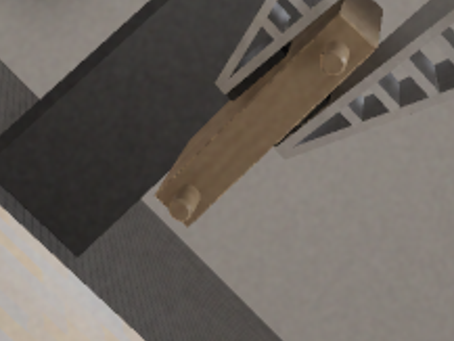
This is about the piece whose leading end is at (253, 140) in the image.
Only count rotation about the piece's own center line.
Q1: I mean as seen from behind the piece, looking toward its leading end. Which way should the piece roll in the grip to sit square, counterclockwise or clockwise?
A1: Counterclockwise
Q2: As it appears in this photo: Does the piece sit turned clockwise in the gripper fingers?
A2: No
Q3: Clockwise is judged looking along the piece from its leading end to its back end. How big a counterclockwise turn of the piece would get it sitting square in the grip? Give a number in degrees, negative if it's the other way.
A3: -4.2
